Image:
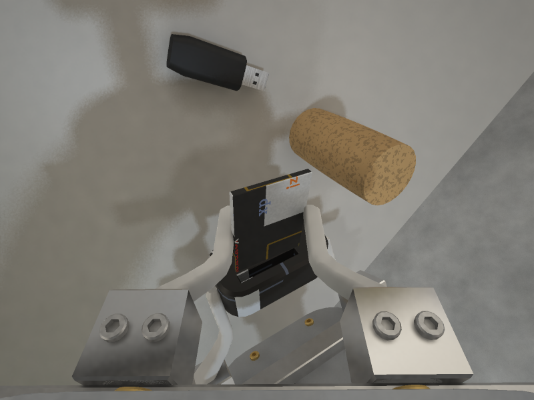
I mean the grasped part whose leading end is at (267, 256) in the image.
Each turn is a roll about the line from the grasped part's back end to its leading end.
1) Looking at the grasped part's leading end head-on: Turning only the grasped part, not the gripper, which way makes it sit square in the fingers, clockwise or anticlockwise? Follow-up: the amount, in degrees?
Anticlockwise, 28.7°

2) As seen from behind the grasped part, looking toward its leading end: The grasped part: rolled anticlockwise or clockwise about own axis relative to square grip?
Anticlockwise

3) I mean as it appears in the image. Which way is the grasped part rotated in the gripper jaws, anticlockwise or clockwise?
Anticlockwise

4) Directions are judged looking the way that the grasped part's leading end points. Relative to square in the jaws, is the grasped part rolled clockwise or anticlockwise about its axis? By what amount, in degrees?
Anticlockwise, 28.7°
